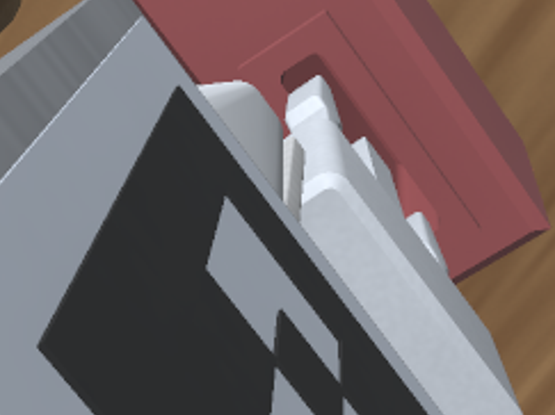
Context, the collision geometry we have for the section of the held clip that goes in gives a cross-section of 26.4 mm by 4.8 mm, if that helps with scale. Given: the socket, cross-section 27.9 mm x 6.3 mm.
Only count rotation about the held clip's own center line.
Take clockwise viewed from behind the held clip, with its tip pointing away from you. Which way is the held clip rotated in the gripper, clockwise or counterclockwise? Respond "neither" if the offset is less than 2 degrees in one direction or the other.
neither
